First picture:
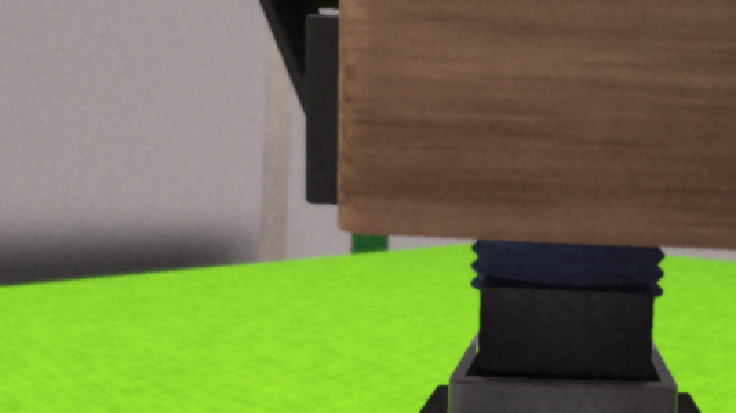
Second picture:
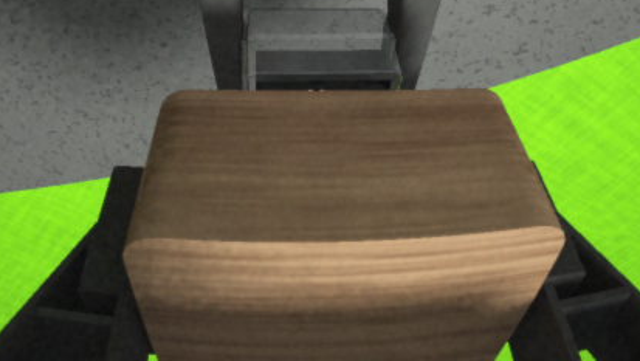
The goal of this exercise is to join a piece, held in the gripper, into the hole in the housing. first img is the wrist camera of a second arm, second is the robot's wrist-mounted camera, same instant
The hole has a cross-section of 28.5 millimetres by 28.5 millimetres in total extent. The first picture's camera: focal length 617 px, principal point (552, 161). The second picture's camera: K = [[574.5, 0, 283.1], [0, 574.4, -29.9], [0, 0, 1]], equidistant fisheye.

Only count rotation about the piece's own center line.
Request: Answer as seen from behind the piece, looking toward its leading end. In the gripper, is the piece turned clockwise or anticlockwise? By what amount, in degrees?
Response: 0 deg
